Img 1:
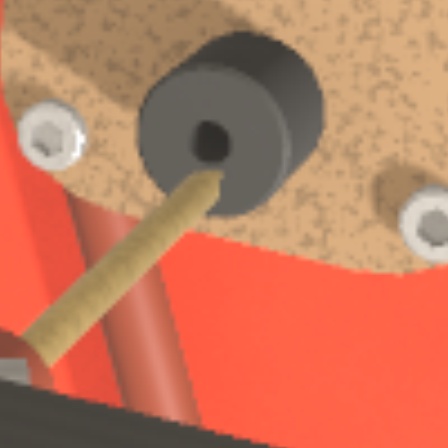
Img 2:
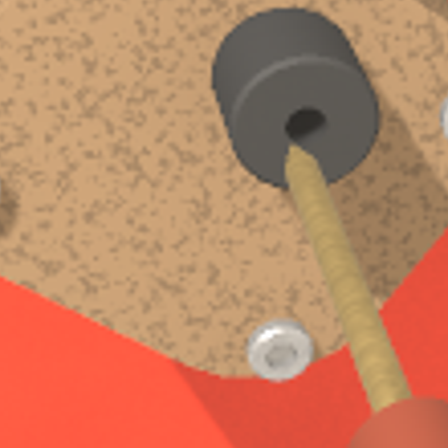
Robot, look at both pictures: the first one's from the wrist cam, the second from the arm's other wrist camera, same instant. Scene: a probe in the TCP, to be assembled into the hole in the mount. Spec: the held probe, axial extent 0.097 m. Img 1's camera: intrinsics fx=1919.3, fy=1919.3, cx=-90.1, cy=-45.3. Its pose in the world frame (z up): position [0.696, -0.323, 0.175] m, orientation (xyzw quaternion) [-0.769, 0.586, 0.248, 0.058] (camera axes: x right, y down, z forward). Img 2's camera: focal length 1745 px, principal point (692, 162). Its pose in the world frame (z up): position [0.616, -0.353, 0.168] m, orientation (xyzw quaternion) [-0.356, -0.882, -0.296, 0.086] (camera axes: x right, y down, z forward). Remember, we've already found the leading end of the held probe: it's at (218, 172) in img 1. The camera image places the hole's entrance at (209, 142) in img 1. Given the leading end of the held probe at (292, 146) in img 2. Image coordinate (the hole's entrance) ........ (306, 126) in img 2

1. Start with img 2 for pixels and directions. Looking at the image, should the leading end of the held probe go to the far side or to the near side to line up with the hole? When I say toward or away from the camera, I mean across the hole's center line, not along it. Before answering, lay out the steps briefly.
Img 2: tip at (292, 146), hole at (306, 126)
Img 1: tip at (218, 172), hole at (209, 142)
Let g be the gap along the axis, d the offset away from img 2's camera, and s the offset to the right in img 2
s ≈ -1.5 mm
In img 2 it looks 1.0 mm out along the axis: 0.48 g + 0.88 d + 0.01 s = 1.0
In img 1 it looks 1.9 mm across the axis (down is positive): -1.0 d + 0.07 s = 1.9
Solving: g = 5.8 mm, d = -2.0 mm
Final answer: far side

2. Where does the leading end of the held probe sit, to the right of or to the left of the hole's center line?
left
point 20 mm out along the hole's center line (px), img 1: (110, 234)
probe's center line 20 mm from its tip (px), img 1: (115, 273)
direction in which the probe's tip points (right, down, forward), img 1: [0.45, -0.20, 0.87]
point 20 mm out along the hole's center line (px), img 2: (360, 257)
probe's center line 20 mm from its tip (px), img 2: (347, 287)
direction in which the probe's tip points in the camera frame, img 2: [-0.36, -0.46, 0.81]
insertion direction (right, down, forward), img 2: [-0.36, -0.46, 0.81]
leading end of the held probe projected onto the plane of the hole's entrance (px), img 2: (279, 112)
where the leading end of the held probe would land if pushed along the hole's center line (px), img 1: (243, 148)

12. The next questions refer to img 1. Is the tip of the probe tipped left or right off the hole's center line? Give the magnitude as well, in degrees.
0°

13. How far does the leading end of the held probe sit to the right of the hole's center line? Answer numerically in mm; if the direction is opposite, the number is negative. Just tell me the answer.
2.5
